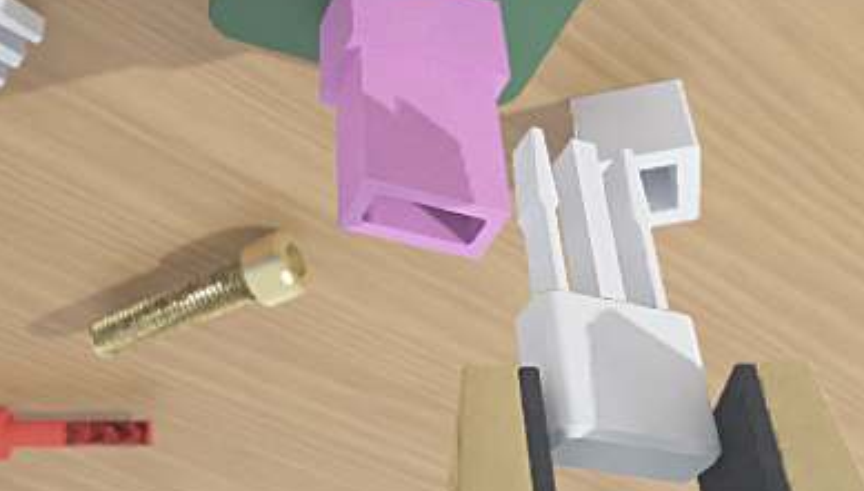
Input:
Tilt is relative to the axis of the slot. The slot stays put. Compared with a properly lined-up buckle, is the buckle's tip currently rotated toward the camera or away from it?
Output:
The tip is rotated 3° toward the camera.

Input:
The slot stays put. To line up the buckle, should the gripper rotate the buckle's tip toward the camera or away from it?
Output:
Rotate the tip 3° away from the camera.

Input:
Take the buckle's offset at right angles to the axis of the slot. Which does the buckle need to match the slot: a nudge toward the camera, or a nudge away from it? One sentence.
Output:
It needs a nudge away from the camera.

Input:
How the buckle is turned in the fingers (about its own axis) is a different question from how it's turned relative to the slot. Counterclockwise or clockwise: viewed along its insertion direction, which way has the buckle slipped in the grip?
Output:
It has slipped clockwise in the grip.

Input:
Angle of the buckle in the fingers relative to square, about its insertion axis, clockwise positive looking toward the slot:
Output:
+20°

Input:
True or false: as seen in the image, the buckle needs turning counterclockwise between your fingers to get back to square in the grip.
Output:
True

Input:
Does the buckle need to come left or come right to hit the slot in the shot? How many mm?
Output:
Left, 21.6 mm

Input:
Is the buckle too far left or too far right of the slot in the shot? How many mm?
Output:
Right, 21.6 mm
